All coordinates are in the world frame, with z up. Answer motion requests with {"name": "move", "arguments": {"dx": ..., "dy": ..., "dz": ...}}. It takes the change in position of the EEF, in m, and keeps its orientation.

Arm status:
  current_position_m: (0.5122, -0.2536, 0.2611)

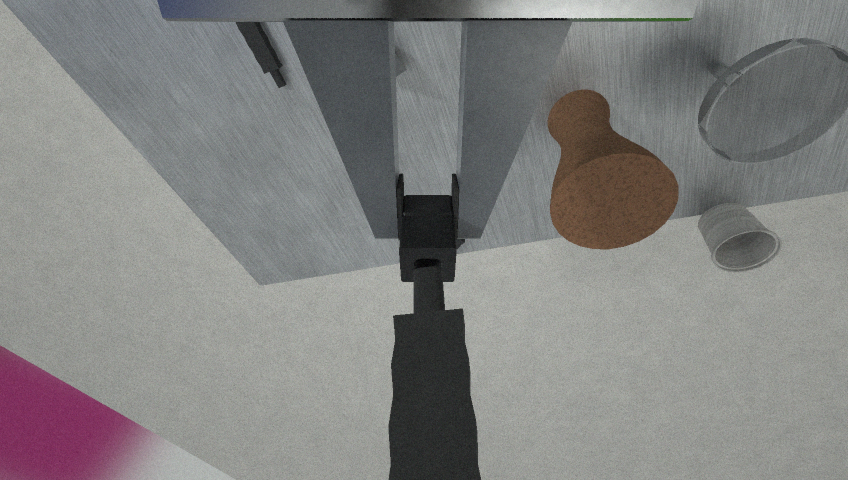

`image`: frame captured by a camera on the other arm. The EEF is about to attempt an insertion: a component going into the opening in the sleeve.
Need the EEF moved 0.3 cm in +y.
{"name": "move", "arguments": {"dx": 0.0000, "dy": 0.0030, "dz": 0.0000}}
